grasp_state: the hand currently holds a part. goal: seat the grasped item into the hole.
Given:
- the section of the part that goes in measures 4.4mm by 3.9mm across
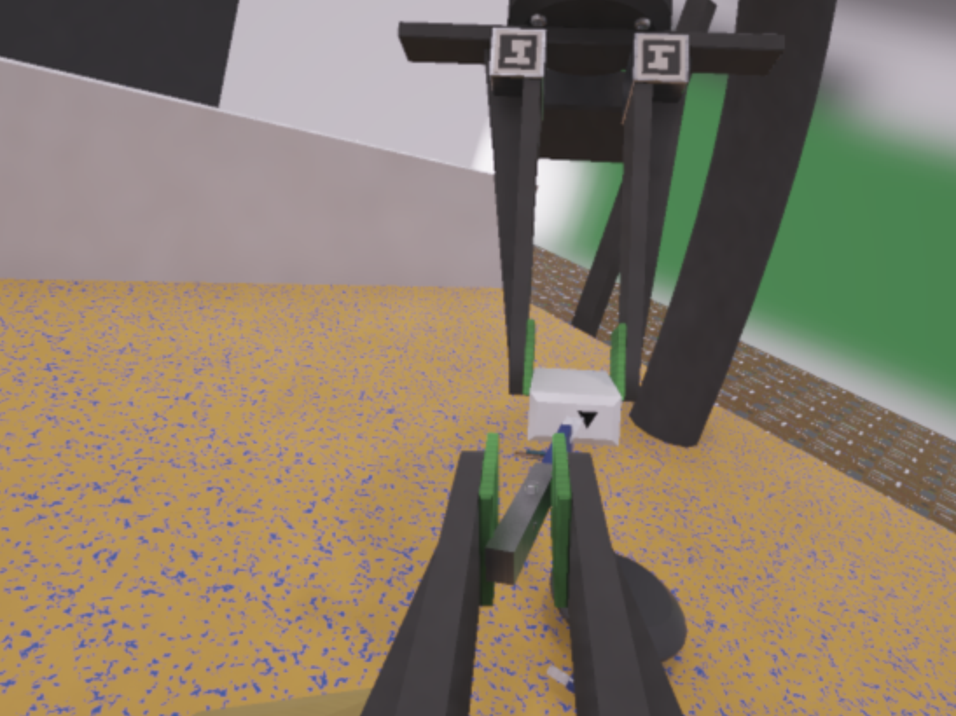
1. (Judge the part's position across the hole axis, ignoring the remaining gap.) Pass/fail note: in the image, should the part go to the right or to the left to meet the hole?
To the right
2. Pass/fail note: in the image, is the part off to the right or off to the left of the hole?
Off to the left
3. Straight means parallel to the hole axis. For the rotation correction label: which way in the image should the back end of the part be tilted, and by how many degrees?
Right, 14°
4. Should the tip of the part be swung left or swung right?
It should be swung left.
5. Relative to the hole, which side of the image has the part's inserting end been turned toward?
Right
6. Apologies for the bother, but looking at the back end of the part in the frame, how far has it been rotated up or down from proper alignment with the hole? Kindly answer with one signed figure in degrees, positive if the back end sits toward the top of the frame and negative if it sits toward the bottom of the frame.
-10°
